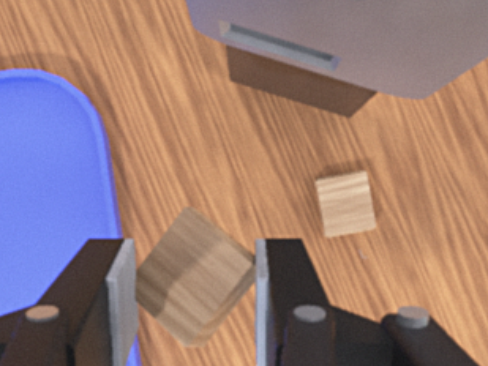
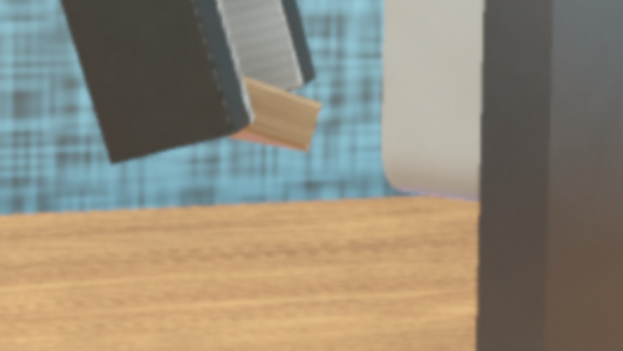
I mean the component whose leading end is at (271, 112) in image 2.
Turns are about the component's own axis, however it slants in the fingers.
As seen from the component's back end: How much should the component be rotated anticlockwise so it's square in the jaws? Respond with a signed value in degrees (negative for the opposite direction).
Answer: -26
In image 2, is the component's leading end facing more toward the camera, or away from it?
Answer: Toward
